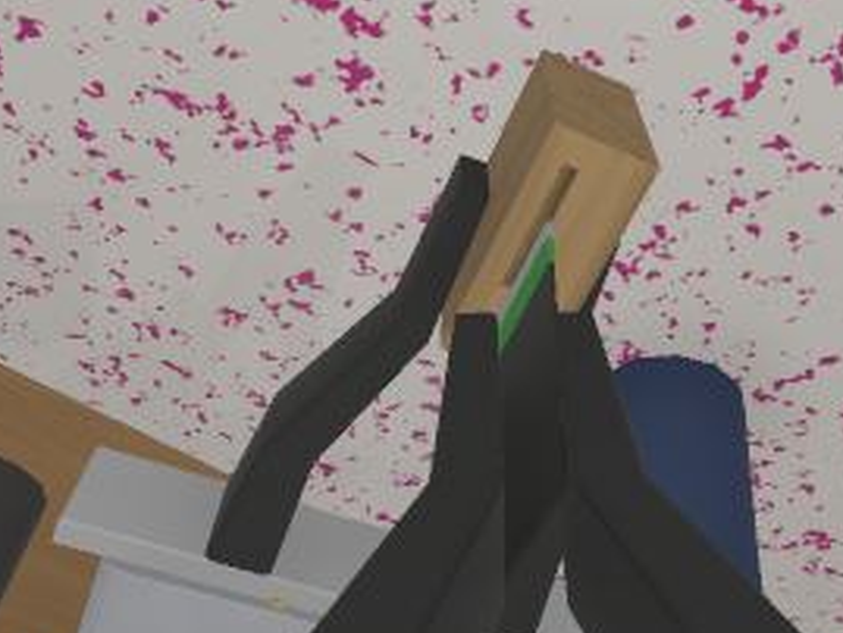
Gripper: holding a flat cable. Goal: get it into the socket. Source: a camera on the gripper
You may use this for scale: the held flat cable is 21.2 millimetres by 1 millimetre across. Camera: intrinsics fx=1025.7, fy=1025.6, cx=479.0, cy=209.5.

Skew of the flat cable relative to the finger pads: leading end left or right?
right

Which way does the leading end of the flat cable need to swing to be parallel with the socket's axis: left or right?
left

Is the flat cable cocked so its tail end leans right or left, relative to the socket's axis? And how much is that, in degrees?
left, 2 deg

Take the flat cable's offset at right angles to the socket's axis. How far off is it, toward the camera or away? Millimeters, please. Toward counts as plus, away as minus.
-1 mm

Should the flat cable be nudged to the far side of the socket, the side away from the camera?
No

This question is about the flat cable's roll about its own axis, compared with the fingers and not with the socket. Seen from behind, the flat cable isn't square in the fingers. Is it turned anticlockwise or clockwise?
clockwise

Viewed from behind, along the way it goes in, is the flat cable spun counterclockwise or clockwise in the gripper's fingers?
clockwise

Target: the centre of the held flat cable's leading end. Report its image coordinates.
[518, 280]

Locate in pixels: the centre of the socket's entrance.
[538, 230]

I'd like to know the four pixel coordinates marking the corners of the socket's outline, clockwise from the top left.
[564, 165], [578, 171], [514, 290], [501, 285]

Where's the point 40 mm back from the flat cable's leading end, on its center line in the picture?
[521, 491]

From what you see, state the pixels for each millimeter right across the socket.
6.6

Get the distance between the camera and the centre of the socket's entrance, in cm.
15.6 cm

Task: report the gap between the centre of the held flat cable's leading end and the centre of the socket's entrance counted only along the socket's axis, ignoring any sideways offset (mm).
13 mm

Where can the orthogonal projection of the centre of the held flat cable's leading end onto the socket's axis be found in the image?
[543, 272]

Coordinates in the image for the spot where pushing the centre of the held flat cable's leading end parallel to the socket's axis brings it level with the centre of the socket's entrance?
[516, 237]
